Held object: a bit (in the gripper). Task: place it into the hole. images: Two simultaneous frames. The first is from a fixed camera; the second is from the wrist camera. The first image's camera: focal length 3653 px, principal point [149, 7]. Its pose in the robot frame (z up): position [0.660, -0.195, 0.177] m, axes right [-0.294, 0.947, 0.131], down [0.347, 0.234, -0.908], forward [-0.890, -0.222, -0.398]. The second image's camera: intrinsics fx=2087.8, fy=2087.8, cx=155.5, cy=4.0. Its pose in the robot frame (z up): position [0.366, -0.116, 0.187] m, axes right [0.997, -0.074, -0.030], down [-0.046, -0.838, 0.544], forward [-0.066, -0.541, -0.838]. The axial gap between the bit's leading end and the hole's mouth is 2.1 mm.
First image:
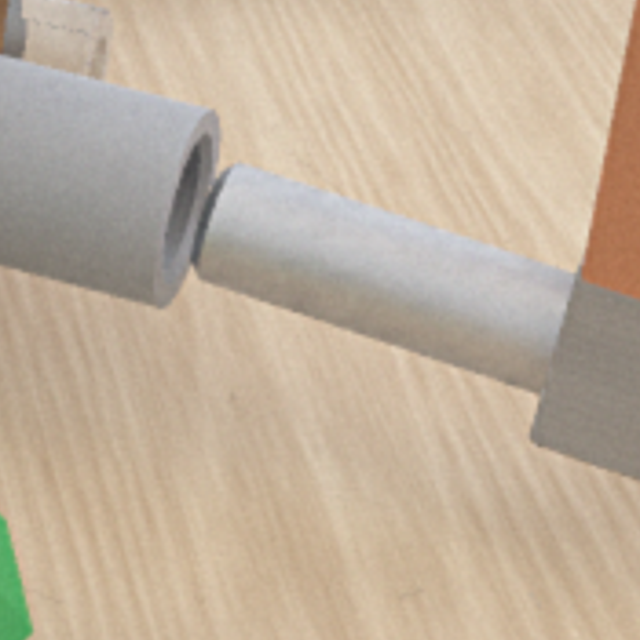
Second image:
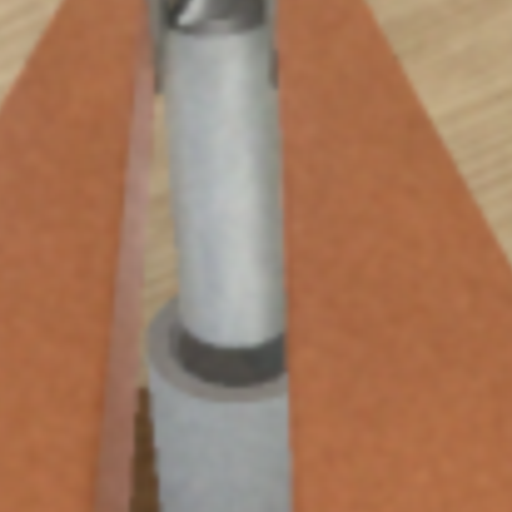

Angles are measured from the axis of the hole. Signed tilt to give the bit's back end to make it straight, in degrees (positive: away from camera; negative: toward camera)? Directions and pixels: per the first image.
-2°
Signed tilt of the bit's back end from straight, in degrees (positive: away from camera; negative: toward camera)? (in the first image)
+2°
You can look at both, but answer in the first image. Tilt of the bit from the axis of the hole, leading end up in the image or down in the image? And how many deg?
Up, 4 deg
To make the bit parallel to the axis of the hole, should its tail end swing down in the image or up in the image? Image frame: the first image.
Up
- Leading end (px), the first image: [208, 217]
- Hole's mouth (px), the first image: [187, 209]
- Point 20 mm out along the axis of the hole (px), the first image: [390, 262]
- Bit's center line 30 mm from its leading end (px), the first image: [510, 318]
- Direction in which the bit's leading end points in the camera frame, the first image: [-0.93, -0.30, 0.19]
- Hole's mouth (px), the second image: [239, 337]
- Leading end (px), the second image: [237, 320]
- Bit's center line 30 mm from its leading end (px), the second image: [221, 71]
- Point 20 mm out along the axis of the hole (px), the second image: [230, 185]
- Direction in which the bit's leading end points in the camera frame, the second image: [0.07, 0.88, 0.47]
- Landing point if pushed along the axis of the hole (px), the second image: [238, 335]
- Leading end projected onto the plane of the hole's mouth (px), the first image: [187, 211]
